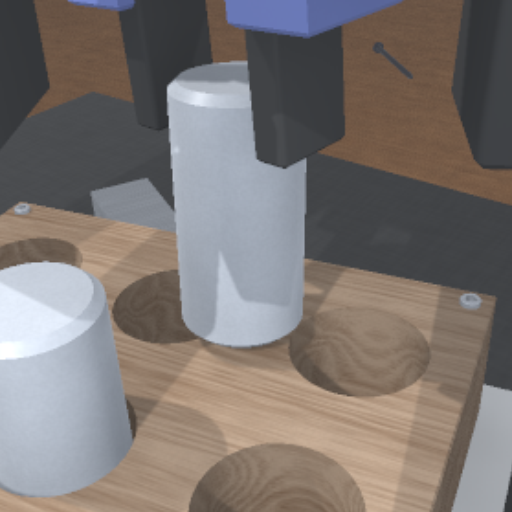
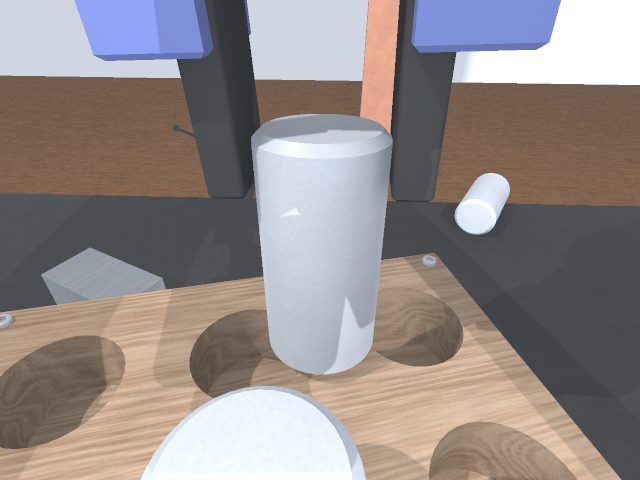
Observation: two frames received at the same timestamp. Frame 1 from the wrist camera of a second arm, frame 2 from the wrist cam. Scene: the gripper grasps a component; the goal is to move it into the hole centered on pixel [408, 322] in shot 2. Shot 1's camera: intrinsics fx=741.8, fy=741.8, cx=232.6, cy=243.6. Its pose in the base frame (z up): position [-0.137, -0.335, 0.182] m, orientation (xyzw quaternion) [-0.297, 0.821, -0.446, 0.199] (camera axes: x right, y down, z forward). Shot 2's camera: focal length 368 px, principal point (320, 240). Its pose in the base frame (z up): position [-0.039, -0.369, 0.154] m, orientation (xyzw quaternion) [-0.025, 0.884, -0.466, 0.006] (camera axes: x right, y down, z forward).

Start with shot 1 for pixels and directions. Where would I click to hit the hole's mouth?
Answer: (358, 348)
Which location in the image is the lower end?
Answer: (242, 317)
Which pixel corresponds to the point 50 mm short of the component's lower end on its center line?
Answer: (237, 120)
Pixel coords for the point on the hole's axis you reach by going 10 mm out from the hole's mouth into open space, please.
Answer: (359, 314)
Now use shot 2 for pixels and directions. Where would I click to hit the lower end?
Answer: (321, 337)
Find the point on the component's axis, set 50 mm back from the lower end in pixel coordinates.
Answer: (321, 170)
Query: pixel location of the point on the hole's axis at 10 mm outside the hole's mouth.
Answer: (413, 298)
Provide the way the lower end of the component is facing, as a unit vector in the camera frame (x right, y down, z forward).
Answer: [0.00, 0.86, 0.51]
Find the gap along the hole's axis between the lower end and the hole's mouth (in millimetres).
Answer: 2.9 mm
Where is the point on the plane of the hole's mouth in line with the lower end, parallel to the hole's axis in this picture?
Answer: (321, 344)
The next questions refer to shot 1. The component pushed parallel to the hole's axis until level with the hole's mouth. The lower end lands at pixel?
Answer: (243, 326)
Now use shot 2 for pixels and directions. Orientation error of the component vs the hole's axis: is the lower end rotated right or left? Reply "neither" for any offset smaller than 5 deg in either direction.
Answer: neither
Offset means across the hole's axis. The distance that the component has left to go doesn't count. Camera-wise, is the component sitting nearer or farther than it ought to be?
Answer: nearer
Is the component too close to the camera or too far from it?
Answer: Too close
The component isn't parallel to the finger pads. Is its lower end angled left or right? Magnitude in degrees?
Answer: left, 2 deg
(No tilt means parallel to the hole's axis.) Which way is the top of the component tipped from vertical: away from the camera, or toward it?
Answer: away
